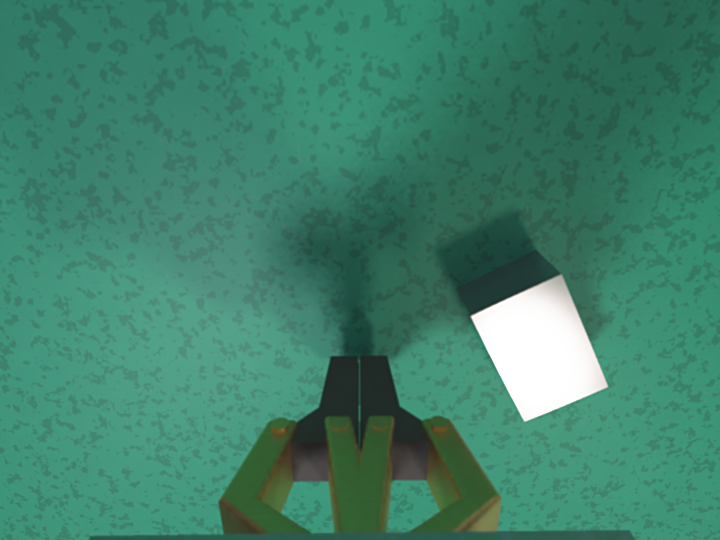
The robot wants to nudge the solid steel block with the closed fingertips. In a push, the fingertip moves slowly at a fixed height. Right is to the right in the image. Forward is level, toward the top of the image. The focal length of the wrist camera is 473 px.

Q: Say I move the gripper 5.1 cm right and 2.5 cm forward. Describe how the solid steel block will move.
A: It slides, and turns clockwise by about 45° (seen from above).
